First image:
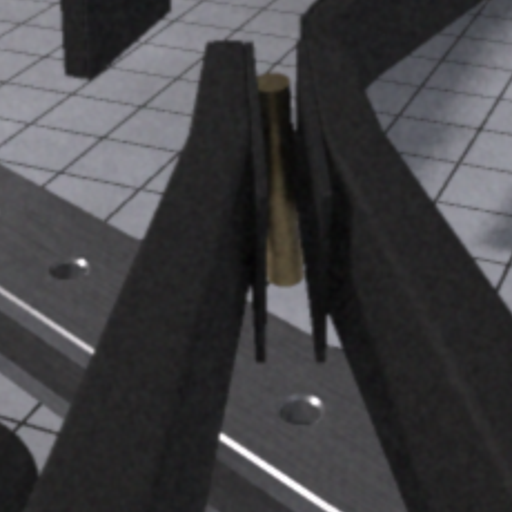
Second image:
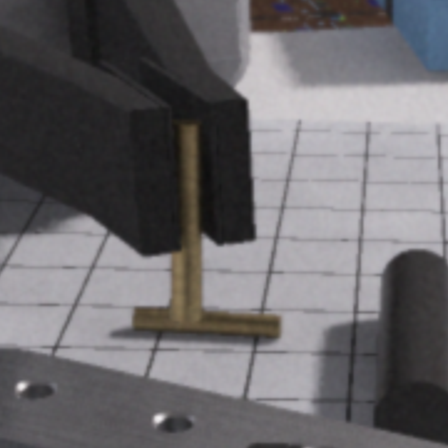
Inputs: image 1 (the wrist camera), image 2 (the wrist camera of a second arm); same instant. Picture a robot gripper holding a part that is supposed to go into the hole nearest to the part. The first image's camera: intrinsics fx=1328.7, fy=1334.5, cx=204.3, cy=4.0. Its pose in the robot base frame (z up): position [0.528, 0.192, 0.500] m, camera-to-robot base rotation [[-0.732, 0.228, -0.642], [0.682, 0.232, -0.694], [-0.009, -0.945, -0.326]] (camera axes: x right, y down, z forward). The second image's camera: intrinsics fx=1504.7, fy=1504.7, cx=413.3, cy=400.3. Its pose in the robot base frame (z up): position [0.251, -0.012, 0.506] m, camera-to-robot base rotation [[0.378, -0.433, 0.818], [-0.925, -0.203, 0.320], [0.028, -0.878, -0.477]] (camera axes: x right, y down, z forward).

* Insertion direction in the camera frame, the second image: [-0.03, 0.88, 0.48]
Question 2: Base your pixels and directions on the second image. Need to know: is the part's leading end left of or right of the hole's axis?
Right
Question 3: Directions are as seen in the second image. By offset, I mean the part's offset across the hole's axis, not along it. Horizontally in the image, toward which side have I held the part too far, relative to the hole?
The right.
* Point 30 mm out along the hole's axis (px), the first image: (303, 200)
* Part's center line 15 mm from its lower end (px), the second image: (186, 215)
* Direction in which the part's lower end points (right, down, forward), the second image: [-0.05, 0.93, 0.36]
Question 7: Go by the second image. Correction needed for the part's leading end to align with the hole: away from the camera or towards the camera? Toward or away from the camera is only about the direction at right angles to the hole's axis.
Away
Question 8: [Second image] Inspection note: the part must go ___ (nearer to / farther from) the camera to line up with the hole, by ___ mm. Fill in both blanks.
Farther from, 1.9 mm
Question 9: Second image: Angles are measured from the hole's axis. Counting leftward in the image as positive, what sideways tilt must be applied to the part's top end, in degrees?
2.7°
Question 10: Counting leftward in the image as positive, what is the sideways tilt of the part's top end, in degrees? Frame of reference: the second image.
-2.7°
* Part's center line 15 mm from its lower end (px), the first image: (278, 175)
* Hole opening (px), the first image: (300, 409)
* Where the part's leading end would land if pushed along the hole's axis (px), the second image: (192, 427)
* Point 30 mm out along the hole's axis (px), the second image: (164, 235)
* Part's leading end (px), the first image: (285, 276)
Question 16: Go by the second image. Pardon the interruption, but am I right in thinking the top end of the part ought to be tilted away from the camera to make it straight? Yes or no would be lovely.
No
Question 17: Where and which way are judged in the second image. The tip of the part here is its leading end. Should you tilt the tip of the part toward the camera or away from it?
away
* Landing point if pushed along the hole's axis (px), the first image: (284, 398)
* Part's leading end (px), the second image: (186, 317)
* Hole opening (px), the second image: (174, 422)
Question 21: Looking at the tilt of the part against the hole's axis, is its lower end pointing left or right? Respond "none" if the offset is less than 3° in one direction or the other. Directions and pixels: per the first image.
Right
